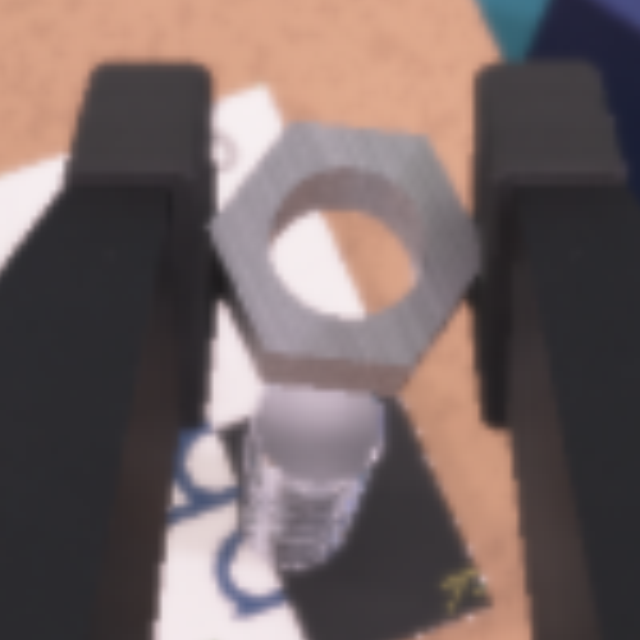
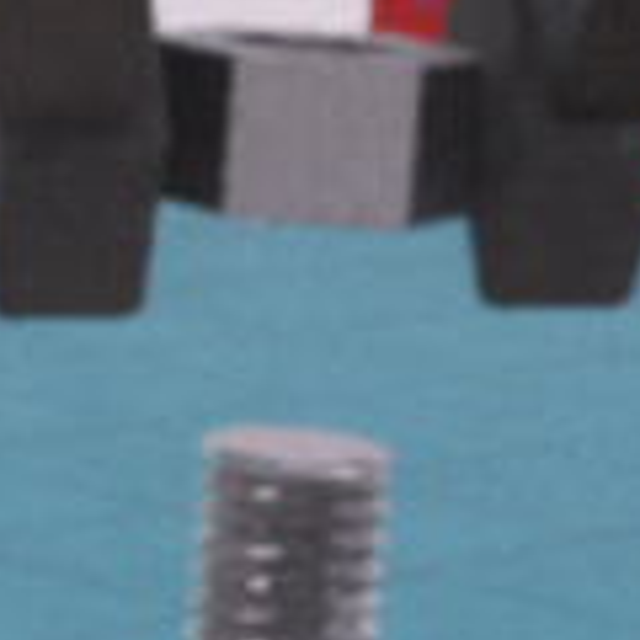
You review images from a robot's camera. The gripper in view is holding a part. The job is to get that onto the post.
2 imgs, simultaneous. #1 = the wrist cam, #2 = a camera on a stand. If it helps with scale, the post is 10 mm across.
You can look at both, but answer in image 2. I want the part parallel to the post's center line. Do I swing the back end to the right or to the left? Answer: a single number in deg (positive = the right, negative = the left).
0.0
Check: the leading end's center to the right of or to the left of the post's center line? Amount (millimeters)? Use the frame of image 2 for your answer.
Left, 0.6 mm
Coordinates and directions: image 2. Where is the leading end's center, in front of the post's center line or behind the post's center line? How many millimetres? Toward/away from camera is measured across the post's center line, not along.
Behind, 7.6 mm
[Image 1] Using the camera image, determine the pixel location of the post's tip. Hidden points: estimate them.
[318, 424]
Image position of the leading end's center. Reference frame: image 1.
[338, 279]
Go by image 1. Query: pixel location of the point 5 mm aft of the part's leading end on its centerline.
[344, 257]
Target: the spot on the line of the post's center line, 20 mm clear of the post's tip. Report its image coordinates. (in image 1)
[339, 353]
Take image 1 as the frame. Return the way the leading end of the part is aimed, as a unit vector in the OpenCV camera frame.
[-0.08, 0.47, 0.88]
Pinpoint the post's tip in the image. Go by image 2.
[296, 444]
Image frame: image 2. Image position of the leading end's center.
[304, 205]
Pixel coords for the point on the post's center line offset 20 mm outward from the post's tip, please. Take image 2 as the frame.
[328, 56]
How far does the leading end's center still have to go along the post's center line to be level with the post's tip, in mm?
11.3 mm
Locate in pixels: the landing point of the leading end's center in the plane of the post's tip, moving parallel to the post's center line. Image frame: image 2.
[287, 416]
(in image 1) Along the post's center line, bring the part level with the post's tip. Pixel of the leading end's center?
[327, 325]
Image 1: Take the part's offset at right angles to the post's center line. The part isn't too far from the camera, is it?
Yes, it is.
